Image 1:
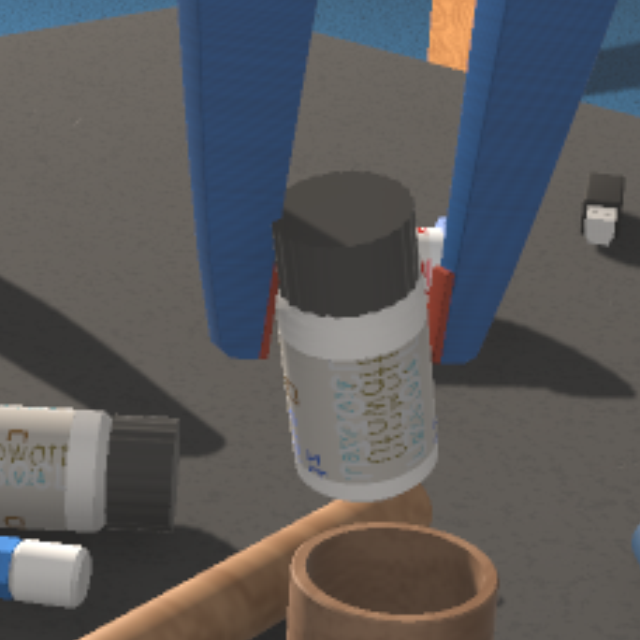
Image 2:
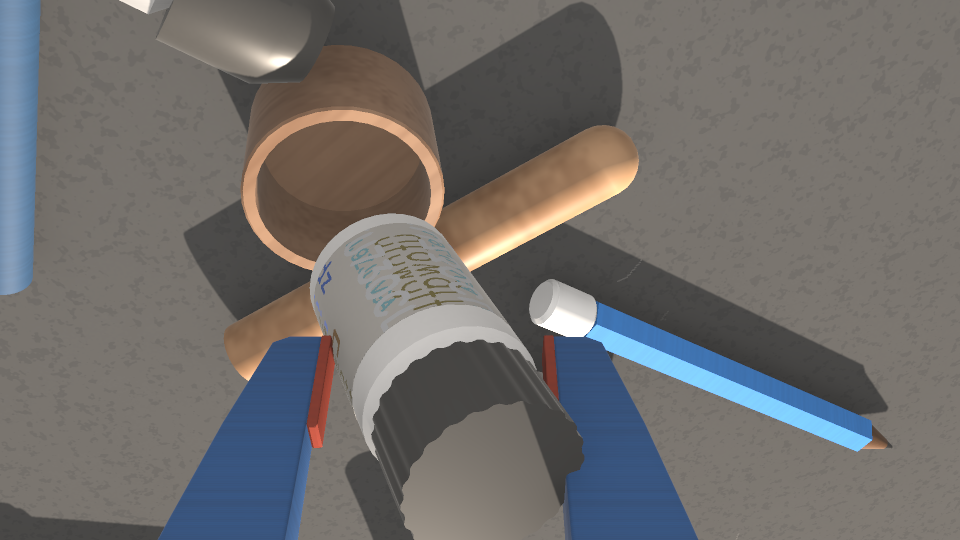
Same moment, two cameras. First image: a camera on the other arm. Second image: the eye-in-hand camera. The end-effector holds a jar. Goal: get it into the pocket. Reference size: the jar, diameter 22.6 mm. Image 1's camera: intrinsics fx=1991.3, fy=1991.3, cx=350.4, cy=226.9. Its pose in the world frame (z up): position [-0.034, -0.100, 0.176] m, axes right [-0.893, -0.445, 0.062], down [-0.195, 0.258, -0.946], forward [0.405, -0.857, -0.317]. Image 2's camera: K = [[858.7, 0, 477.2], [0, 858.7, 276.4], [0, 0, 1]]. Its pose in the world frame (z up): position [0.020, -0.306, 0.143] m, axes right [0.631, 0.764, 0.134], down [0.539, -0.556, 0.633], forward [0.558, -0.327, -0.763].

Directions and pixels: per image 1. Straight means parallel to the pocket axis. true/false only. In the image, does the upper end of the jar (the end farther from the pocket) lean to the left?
true
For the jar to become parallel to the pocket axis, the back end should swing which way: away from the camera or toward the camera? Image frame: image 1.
away
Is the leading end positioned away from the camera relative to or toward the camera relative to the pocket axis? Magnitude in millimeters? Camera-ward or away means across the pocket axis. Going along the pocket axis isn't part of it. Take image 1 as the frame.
0.0 mm
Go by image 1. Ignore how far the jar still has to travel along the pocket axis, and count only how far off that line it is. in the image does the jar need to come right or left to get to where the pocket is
right
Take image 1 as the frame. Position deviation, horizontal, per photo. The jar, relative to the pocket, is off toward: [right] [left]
Left
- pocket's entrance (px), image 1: x=395, y=569
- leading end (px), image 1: x=367, y=464
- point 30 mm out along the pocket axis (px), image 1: x=408, y=397
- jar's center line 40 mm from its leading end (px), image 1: x=345, y=251
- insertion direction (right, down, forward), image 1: [-0.06, 0.95, 0.32]
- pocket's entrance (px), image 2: x=344, y=197
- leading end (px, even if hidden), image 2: x=380, y=275
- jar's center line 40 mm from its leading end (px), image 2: x=471, y=438
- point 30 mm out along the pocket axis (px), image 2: x=347, y=318
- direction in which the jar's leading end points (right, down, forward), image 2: [-0.35, -0.47, 0.81]
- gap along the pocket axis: 18.0 mm
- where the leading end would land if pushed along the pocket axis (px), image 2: x=375, y=207
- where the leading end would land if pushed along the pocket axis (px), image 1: x=360, y=566
